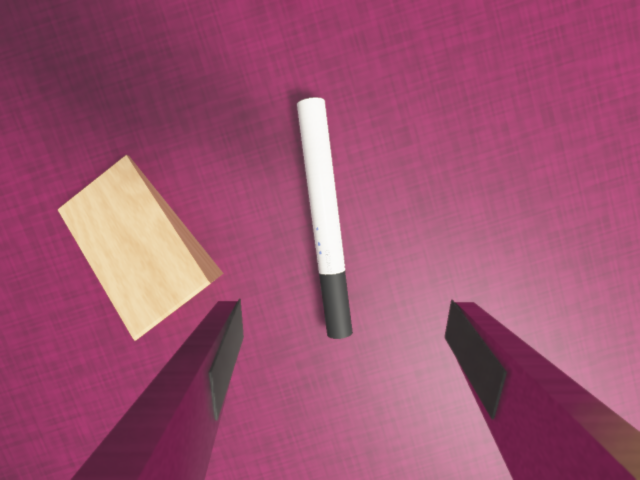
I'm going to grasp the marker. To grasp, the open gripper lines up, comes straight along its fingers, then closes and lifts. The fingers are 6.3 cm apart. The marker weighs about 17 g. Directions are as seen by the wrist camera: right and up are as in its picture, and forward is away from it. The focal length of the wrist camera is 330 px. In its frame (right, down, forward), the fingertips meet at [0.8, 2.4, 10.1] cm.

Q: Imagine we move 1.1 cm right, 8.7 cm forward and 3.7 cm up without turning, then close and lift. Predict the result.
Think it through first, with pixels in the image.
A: Open fingertips: [297, 216] and [407, 217]
Their height above the table: 1.9 cm
Way in: clear.
Between the pads: nothing. They close 0.2 cm short of it.
Answer: The fingers miss it, and close on air.

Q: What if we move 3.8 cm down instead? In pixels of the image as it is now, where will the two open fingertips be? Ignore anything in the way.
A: [242, 444] and [447, 443]
